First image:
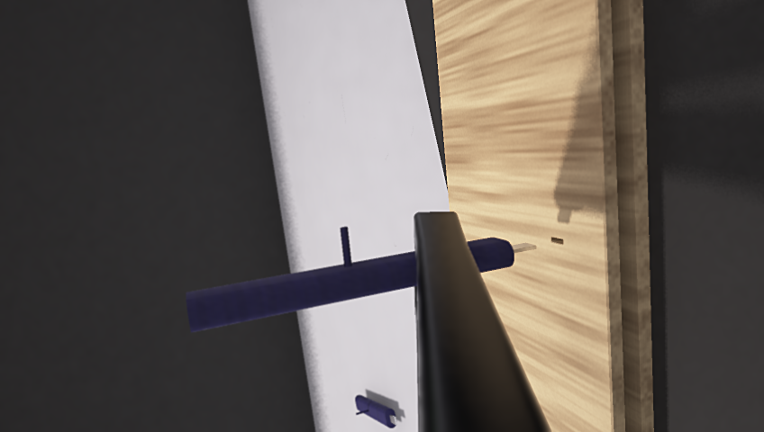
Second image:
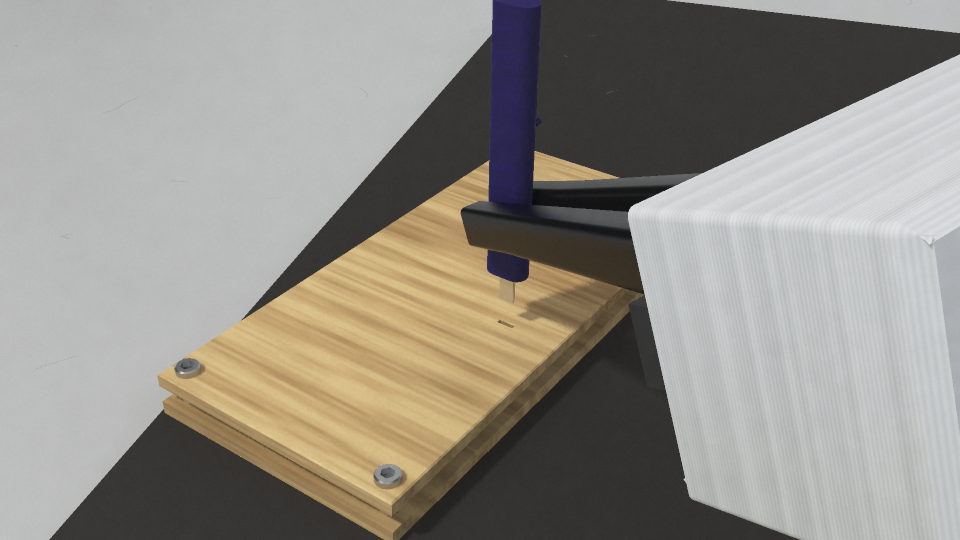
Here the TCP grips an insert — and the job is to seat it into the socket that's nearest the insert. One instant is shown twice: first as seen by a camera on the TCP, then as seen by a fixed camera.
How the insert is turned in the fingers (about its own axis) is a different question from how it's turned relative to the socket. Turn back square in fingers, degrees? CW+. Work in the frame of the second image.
+17°
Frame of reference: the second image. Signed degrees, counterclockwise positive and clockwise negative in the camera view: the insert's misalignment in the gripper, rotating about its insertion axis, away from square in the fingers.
17°
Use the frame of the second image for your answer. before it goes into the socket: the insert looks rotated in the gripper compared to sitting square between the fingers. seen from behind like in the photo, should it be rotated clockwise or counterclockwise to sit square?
clockwise
